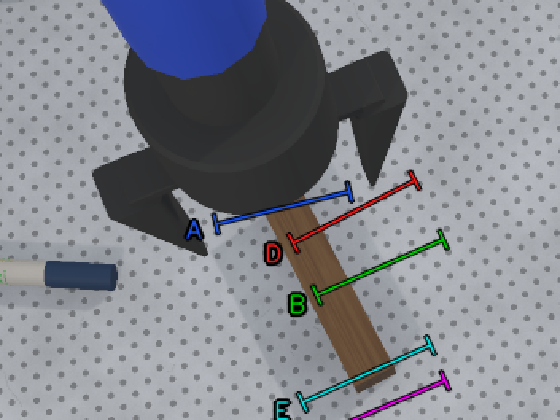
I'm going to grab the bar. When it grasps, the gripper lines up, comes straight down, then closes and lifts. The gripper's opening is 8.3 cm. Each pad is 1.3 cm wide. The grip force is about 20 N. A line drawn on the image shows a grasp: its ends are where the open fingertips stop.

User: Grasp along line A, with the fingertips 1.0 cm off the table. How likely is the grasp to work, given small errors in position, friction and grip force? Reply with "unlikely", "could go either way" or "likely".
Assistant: likely
